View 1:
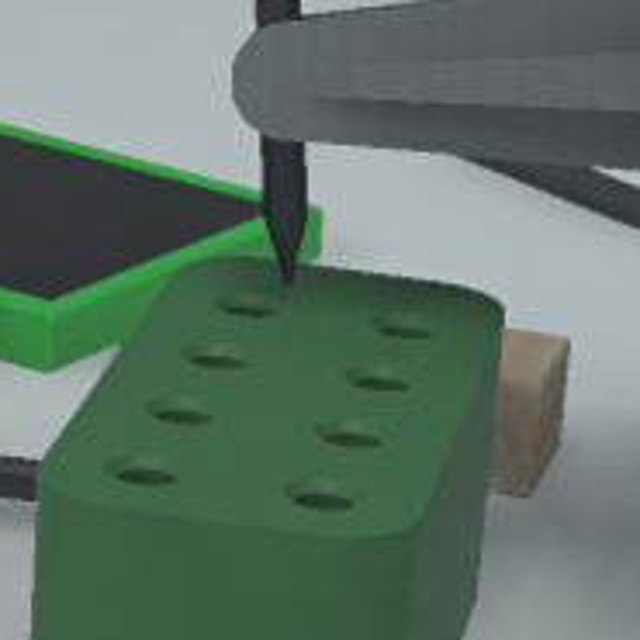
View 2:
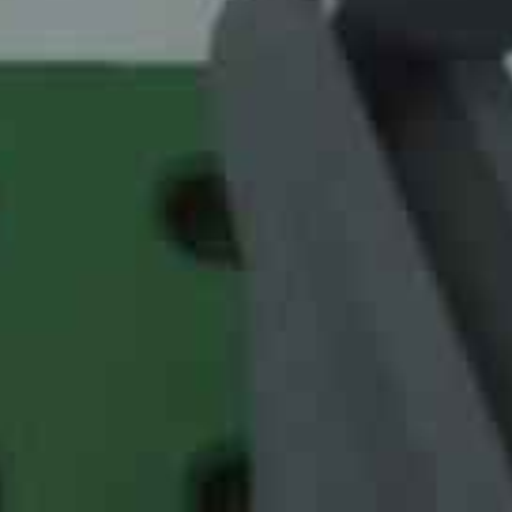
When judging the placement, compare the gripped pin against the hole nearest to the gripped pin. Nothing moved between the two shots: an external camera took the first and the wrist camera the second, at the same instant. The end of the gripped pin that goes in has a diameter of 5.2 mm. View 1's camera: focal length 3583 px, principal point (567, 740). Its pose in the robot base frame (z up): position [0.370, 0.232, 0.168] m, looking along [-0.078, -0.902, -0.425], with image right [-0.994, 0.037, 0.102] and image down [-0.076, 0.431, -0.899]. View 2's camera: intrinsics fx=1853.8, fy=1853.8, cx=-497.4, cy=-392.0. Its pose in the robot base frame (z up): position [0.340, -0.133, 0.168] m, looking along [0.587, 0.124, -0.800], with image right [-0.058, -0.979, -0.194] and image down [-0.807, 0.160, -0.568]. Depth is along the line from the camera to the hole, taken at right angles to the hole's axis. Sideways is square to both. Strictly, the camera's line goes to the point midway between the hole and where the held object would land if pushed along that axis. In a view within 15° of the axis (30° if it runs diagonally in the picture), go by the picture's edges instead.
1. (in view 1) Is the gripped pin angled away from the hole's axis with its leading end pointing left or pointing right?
right
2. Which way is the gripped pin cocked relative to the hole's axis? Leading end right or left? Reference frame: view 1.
right
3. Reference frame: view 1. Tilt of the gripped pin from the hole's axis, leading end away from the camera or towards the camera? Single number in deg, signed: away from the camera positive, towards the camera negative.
-10
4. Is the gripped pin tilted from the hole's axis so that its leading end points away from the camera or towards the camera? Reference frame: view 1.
towards
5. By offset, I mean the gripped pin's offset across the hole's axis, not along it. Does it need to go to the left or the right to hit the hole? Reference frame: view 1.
left
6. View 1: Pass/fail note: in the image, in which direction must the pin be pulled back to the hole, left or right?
Left
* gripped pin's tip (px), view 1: (288, 285)
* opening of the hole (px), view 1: (250, 305)
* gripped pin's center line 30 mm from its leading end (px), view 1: (278, 16)
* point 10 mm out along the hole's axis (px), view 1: (256, 220)
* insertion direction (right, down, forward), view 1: [-0.10, 0.90, 0.43]
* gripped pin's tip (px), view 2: (239, 262)
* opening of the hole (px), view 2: (215, 213)
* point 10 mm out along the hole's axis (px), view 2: (233, 164)
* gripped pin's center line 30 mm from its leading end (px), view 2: (386, 29)
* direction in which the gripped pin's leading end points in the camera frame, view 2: [0.04, 0.67, 0.74]
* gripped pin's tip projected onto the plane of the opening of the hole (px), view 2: (233, 274)
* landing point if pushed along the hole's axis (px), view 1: (286, 308)
